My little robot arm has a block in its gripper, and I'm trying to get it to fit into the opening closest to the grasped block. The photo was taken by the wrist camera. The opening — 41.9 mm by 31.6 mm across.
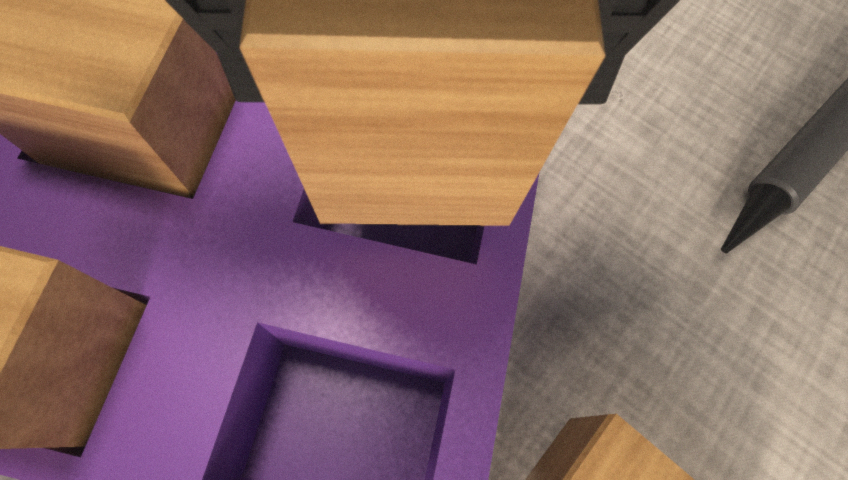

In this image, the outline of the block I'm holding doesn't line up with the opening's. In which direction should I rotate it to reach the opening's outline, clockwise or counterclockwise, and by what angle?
Clockwise, 13°.

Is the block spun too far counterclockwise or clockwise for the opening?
Counterclockwise

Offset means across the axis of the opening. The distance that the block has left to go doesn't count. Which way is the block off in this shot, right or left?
It's off to the right.

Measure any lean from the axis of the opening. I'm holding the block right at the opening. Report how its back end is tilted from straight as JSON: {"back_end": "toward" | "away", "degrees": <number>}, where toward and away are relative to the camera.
{"back_end": "toward", "degrees": 3}

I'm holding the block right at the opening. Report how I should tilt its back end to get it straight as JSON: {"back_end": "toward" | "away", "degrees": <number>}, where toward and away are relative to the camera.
{"back_end": "away", "degrees": 3}

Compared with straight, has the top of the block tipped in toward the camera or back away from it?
It has tipped 3 degrees in toward the camera.
